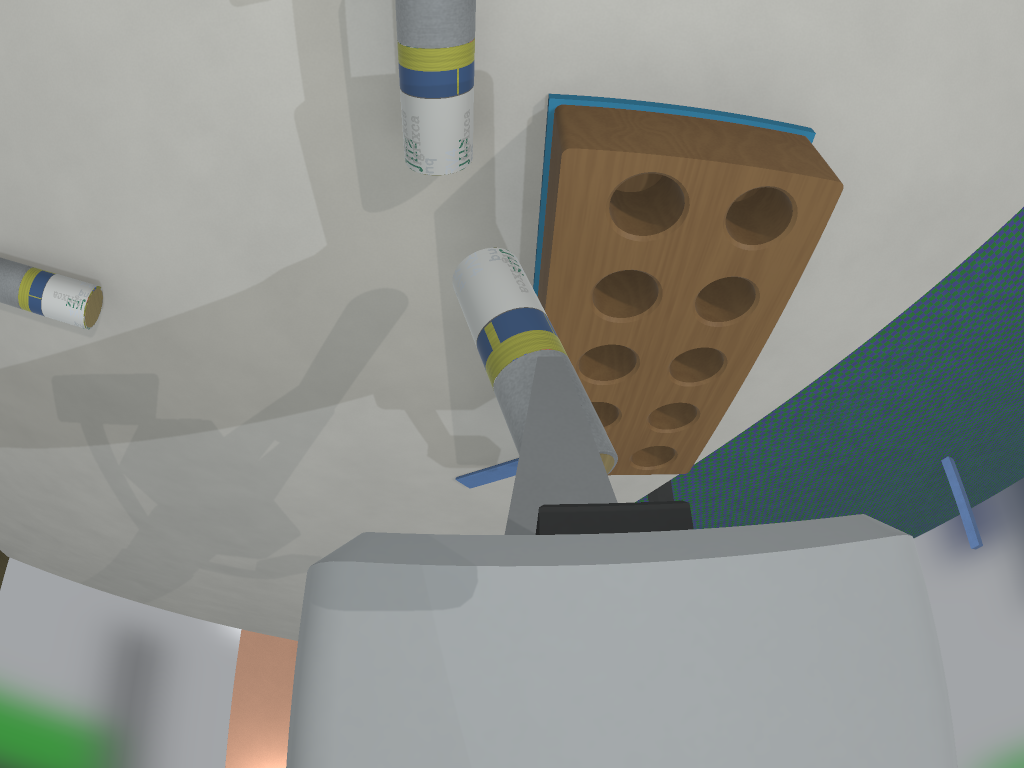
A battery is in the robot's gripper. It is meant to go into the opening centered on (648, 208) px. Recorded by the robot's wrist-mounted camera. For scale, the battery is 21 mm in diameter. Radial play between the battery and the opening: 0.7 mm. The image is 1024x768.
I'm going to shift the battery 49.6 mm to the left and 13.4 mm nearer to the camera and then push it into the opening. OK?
No. That move goes the wrong way. Swing the battery's back end 18° to the left and 5° nearer to the camera, pivoting on its tip. Shift the battery 49.6 mm to the right and 13.4 mm nearer to the camera. Then push it straight in.
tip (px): (485,274)
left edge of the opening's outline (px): (609,211)
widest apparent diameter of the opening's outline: 77 px
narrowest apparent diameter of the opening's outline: 61 px
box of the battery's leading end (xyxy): [452, 246, 518, 299]
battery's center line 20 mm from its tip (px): (507,321)
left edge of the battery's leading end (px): (453,286)
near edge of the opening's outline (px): (648,175)
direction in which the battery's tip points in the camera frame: [-0.32, -0.77, 0.55]
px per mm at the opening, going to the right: 3.4
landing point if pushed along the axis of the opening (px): (486,261)
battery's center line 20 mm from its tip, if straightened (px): (483,322)
